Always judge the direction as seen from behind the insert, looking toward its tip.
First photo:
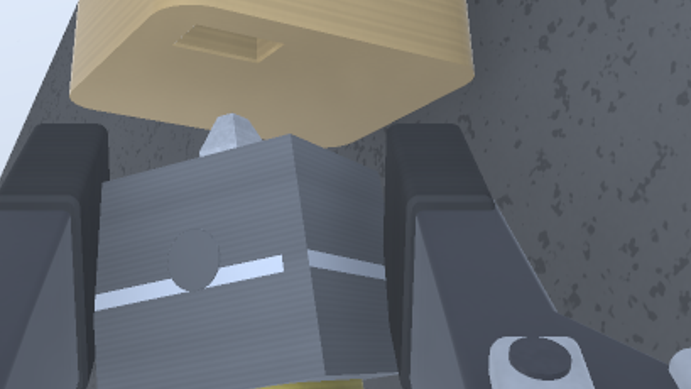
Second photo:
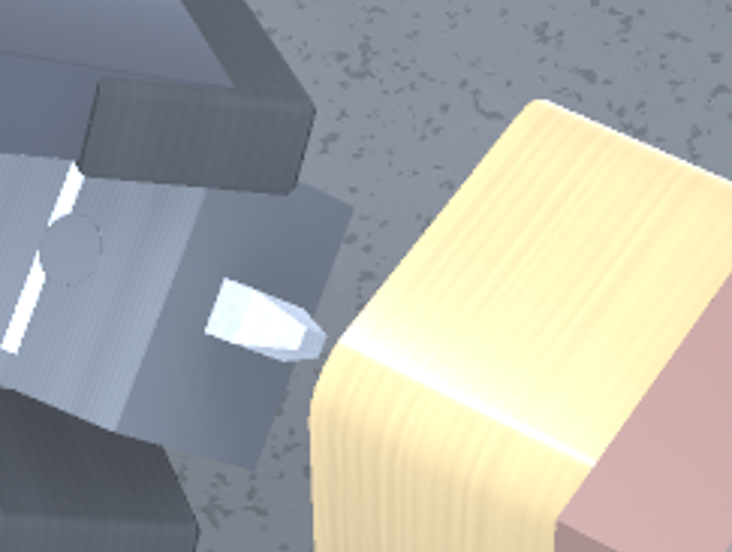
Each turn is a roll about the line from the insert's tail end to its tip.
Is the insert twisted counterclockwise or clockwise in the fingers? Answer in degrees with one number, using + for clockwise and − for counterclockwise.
-26
